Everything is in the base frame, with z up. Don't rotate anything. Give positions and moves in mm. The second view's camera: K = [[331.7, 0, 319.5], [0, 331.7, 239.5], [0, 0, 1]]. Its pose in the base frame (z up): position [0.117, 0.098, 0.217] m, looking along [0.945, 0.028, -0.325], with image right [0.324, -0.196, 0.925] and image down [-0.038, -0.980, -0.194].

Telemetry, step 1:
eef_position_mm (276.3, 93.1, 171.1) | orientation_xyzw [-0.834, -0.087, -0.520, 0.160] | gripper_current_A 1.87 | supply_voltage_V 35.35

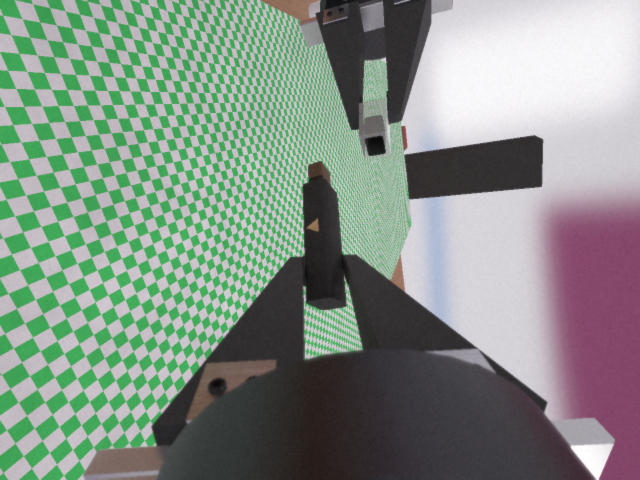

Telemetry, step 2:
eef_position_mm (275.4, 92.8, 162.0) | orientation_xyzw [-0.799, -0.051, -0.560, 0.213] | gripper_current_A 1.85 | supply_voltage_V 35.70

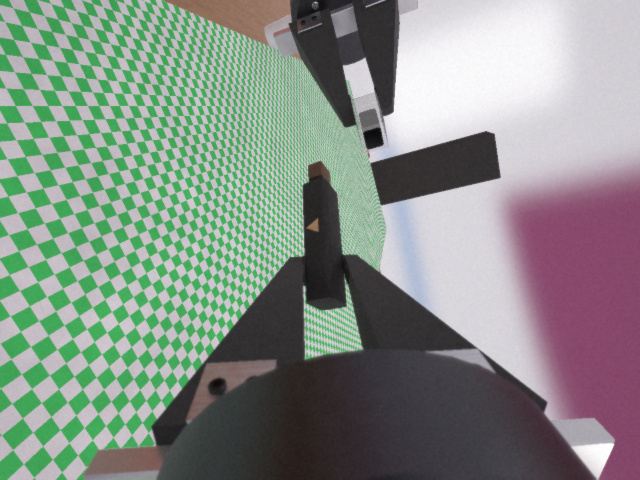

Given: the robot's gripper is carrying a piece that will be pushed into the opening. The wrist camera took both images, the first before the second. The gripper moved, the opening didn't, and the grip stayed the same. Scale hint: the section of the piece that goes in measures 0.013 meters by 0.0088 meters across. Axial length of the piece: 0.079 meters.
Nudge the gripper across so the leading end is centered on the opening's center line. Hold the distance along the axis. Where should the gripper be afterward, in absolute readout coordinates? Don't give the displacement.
(272.5, 97.8, 195.9)
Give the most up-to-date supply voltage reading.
35.70 V
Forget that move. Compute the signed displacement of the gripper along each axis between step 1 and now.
(-0.9, -0.3, -9.1)
